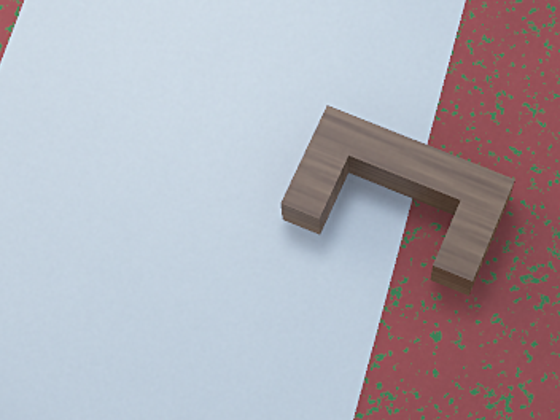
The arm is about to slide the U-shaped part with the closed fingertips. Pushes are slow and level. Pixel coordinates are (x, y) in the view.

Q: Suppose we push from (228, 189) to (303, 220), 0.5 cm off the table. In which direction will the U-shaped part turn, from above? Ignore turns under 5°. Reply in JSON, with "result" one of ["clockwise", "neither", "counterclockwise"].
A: {"result": "counterclockwise"}

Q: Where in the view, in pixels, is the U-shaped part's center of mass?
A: (402, 188)

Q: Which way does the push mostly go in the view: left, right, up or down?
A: right
